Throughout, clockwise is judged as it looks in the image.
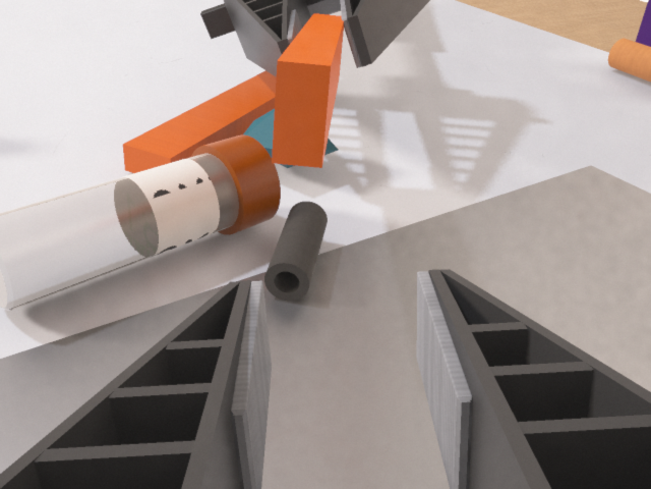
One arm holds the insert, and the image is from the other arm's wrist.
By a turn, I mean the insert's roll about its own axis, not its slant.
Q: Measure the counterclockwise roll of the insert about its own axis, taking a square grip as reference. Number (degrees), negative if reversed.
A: -23
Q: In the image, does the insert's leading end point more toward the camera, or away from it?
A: Toward
